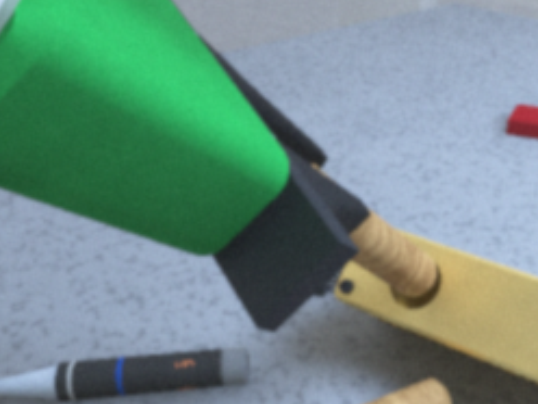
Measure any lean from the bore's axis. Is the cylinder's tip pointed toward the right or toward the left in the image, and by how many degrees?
Toward the right, 3°
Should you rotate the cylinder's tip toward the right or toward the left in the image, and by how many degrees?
Toward the left, 3°
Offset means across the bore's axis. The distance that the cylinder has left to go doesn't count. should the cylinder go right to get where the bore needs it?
no
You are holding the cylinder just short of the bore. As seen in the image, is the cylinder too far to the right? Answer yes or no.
Yes
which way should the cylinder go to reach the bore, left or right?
left
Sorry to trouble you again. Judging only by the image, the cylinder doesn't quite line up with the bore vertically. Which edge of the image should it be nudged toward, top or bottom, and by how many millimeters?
Bottom, 1.6 mm
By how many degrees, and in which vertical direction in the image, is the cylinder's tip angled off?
4° down
